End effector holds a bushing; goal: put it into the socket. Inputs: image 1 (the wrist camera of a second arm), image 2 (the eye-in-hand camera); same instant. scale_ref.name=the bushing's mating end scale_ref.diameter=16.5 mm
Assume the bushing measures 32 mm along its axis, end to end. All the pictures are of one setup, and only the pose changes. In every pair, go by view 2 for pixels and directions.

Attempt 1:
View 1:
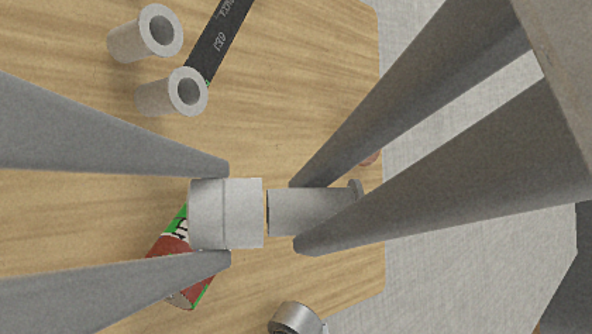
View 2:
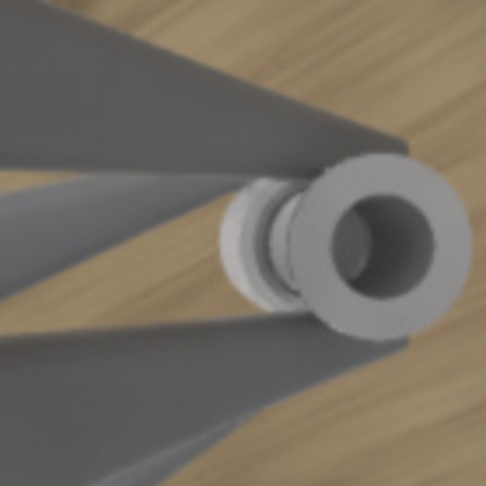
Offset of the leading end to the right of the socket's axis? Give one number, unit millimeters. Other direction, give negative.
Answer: 0

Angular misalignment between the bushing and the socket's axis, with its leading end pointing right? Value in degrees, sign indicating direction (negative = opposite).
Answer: 0

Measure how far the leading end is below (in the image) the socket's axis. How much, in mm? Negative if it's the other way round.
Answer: 0

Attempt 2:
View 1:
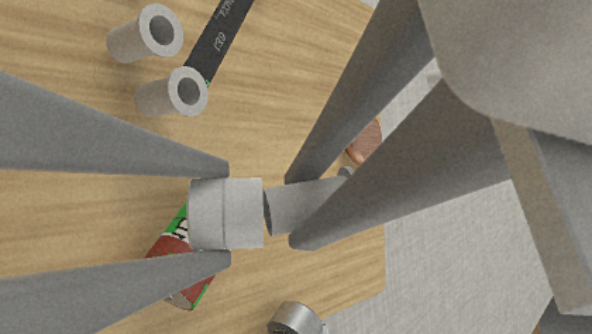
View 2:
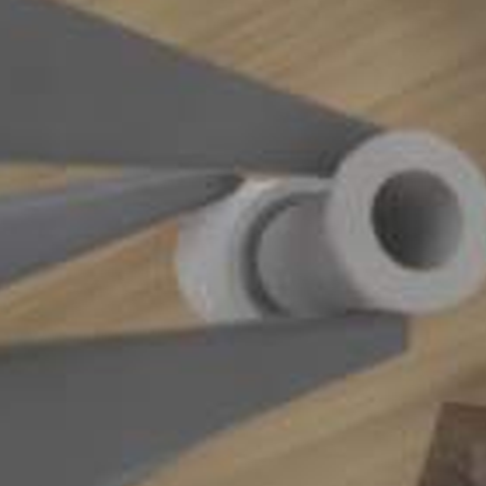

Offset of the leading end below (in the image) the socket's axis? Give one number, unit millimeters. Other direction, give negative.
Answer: 0

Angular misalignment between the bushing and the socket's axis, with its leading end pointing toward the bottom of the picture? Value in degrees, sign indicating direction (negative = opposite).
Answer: 11

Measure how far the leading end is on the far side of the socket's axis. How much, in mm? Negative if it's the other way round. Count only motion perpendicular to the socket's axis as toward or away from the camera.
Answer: 0

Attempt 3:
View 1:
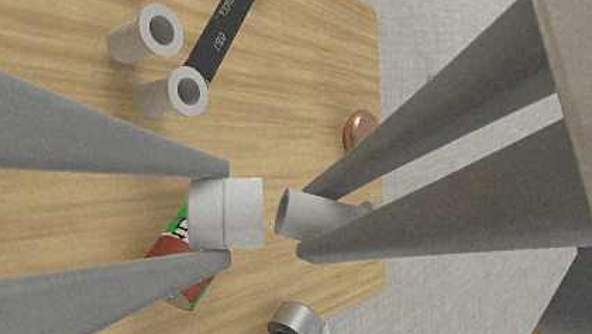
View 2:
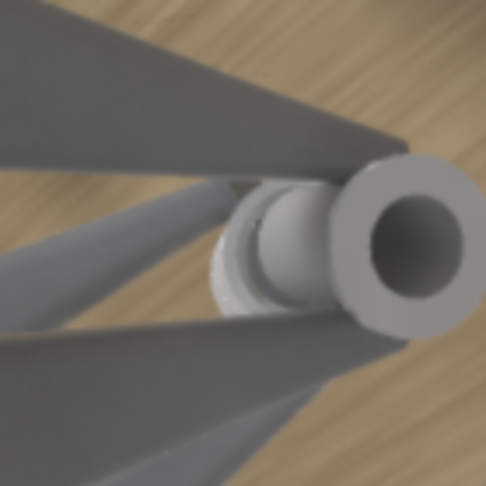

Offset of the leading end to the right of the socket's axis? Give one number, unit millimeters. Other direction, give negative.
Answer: 0

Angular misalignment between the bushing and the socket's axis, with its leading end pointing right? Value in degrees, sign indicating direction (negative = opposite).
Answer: -14

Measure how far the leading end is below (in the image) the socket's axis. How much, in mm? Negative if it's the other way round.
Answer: 0

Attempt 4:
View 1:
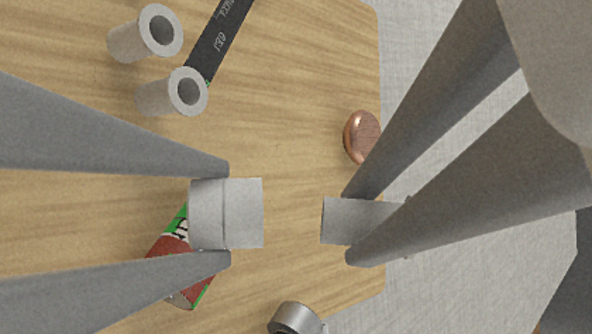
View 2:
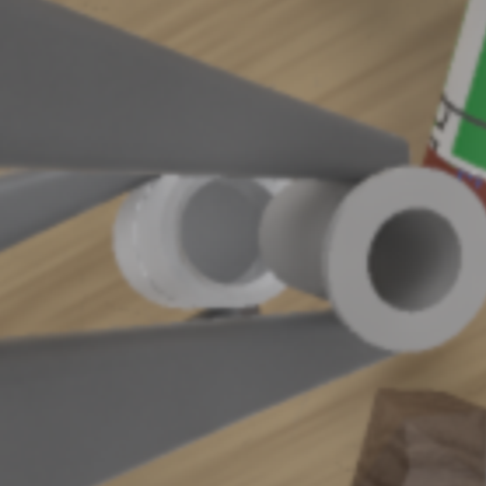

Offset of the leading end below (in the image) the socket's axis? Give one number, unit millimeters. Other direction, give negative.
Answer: 2

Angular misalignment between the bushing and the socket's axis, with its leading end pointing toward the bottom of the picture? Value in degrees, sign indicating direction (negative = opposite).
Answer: -8

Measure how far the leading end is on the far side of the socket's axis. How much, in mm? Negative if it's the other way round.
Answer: 3

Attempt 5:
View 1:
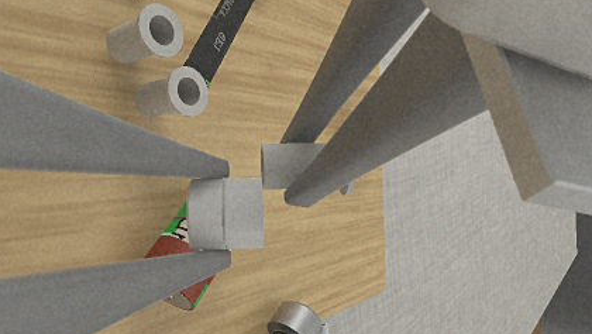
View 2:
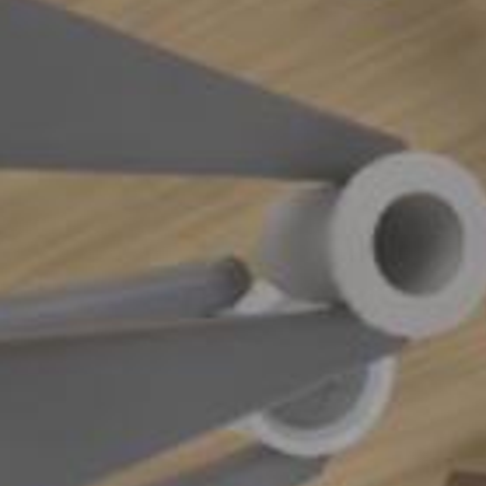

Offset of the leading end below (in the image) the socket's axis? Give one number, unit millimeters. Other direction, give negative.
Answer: -18

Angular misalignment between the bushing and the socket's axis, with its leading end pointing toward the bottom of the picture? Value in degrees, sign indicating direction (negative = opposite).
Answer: 1

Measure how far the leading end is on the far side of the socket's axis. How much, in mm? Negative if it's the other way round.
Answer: -4
